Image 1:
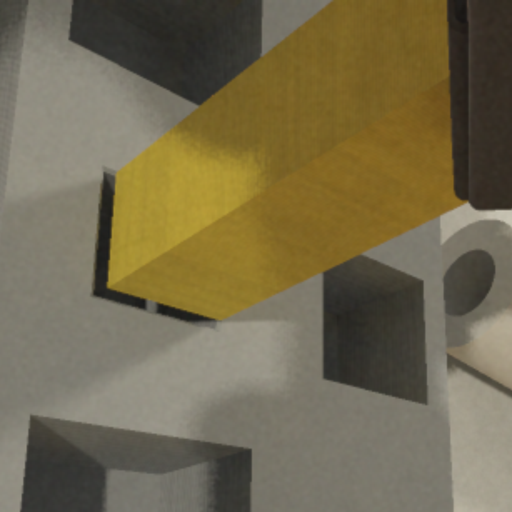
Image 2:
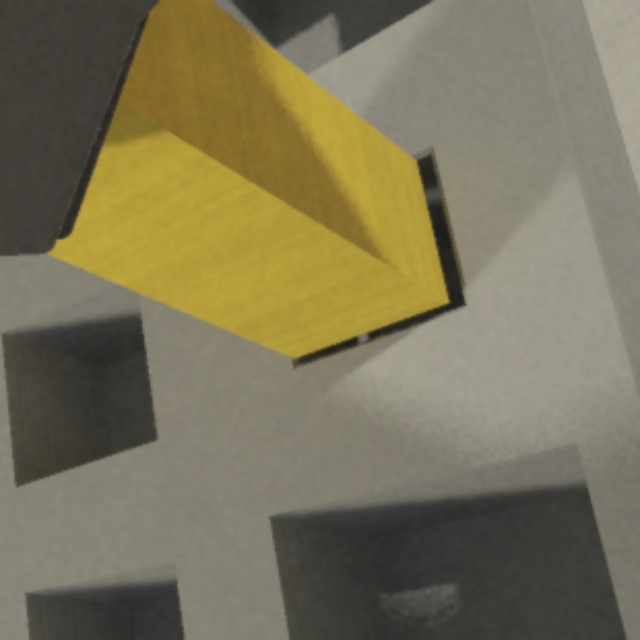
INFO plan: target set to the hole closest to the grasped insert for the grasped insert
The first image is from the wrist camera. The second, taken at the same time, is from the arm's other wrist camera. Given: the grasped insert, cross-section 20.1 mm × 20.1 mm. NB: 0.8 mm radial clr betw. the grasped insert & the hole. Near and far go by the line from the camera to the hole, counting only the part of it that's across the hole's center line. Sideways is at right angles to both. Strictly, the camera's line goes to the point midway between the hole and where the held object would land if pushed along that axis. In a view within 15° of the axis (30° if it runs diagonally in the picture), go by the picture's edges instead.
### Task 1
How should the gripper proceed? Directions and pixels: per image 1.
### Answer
Move the grasped insert 0.6 mm toward the viewer. Then push it straight in.
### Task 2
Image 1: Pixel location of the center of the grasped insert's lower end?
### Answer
(170, 249)
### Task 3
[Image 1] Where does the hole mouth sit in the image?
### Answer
(164, 252)
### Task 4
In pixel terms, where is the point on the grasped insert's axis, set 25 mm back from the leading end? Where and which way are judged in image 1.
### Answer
(261, 192)
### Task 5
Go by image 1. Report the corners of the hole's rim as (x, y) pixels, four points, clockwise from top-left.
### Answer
(105, 169), (222, 216), (218, 328), (95, 294)
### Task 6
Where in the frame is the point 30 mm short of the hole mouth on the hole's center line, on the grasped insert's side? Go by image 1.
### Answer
(274, 184)
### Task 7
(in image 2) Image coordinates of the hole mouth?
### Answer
(360, 262)
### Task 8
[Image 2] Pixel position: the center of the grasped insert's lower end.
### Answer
(352, 263)
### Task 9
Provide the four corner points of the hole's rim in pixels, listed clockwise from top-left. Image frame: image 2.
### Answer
(272, 226), (428, 151), (464, 304), (296, 363)
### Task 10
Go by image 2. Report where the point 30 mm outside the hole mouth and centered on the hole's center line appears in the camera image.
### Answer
(238, 189)
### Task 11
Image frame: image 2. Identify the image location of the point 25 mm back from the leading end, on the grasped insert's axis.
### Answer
(252, 204)
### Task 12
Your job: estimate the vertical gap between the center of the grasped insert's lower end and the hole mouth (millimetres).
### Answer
1.2
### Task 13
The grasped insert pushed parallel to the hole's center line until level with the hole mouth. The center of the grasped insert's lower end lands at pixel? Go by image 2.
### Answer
(357, 265)
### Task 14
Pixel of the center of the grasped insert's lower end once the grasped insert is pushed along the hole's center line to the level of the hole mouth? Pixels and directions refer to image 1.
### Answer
(166, 251)
